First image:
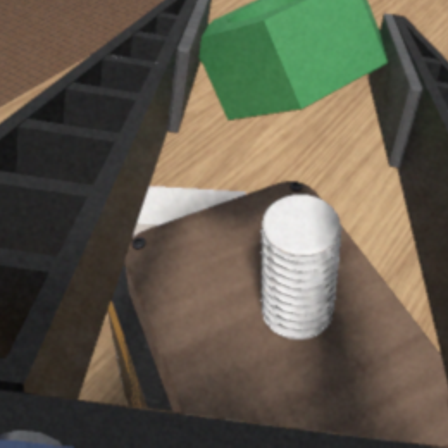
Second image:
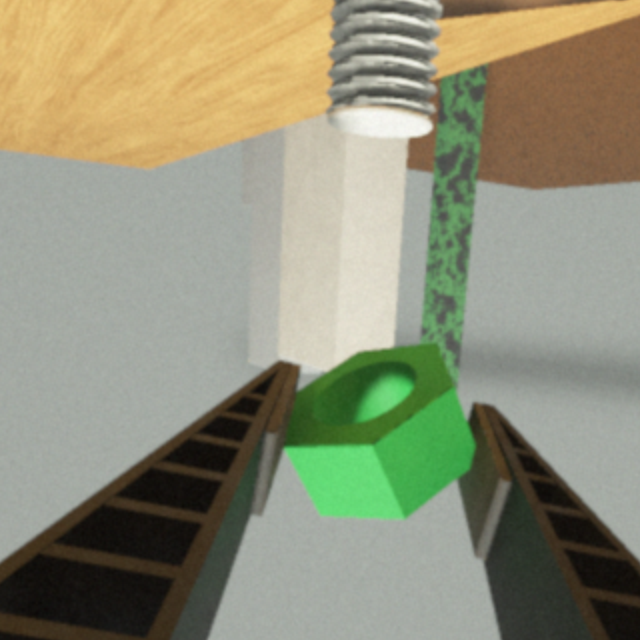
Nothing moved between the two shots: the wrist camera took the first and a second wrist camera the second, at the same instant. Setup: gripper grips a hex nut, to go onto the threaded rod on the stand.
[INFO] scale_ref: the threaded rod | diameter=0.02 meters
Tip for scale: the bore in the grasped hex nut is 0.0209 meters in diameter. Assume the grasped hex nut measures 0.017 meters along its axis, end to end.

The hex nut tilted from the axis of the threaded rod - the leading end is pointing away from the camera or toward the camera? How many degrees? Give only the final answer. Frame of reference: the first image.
19° toward
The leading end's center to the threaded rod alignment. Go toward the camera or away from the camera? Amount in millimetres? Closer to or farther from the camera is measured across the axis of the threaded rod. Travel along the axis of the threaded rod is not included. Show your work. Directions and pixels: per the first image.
The first image: leading end at [309, 78], threaded rod at [301, 221]
The second image: leading end at [363, 391], threaded rod at [379, 127]
Let g be the gap along the axis, d the offset away from the first image's camera, and s the offset to the right in the first image
s ≈ 0.2 mm
In the first image it looks 27.5 mm out along the axis: 0.69 g + 0.73 d = 27.5
In the second image it looks 45.5 mm out along the axis: 0.98 g + 0.19 d - 0.01 s = 45.5
Solving: g = 47.9 mm, d = -7.6 mm
Final answer: 7.6 mm away
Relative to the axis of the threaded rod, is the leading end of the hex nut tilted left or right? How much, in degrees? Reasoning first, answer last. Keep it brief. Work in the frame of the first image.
Leading end at [309, 78]
10 mm back along its center line: [290, 33]
If it were straight, that would be at [311, 35]
The difference has a component of 21.5 px left
At about 5.15 px/mm, that's 21.5 / 5.15 = 4.2 mm
Its back end leans asin(4.2 / 10) = 25° that way, so its leading end points right
Final answer: 25° right
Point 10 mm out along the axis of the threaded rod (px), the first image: [303, 191]
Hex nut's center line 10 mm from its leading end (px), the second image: [382, 433]
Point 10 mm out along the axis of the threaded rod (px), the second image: [375, 184]
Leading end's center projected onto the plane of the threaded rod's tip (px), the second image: [380, 118]
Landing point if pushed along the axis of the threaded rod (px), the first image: [301, 244]
